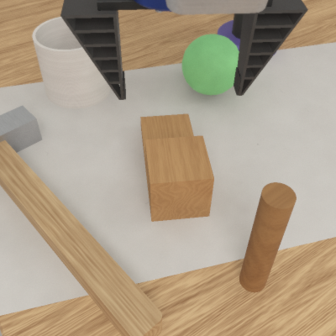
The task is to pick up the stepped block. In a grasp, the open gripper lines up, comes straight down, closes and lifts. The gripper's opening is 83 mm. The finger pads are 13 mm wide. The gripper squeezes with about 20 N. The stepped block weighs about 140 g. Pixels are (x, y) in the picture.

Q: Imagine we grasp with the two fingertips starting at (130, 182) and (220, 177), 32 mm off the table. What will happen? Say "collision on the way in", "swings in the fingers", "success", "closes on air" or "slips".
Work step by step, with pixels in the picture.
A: Way in: clear.
The fingers overlap it by 22 mm from their tips.
Width at the pads: 54 mm
Once gripped, the pads press on it head-on.
Weight: about 140 g
Center of mass: (174, 166), 27 mm horizontally from the middle of where it's gripped
The pads can hold that.
Answer: success
